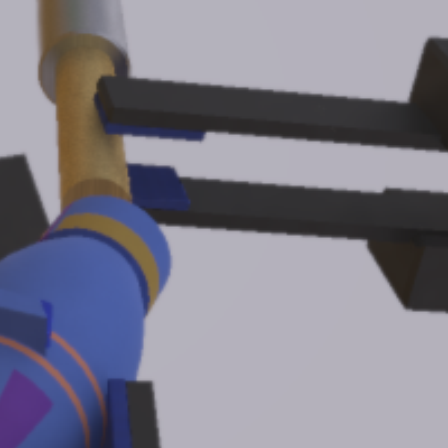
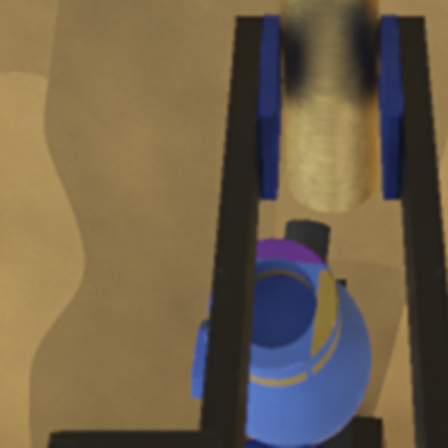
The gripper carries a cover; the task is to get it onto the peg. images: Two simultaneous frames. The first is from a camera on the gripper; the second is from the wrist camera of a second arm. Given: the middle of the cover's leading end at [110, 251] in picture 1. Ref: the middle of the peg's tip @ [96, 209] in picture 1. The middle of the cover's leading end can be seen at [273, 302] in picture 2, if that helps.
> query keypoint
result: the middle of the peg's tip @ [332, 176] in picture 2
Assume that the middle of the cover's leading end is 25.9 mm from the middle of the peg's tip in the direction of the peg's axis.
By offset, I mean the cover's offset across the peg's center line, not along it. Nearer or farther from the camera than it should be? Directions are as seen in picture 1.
nearer
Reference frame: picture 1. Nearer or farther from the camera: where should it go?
farther
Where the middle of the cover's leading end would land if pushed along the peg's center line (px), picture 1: [102, 162]
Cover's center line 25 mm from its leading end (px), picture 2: [286, 344]
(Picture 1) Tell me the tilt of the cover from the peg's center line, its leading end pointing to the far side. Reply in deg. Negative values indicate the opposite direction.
4
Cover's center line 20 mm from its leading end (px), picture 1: [59, 325]
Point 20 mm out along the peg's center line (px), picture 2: [334, 277]
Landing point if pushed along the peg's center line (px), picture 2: [265, 173]
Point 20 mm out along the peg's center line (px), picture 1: [102, 279]
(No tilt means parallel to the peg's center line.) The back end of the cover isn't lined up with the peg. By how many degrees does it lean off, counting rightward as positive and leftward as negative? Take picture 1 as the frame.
-22°
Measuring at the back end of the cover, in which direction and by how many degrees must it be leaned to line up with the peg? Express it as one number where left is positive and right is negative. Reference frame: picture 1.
-22°
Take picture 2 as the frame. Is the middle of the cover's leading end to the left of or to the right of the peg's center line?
Left
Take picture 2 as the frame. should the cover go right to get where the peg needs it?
yes
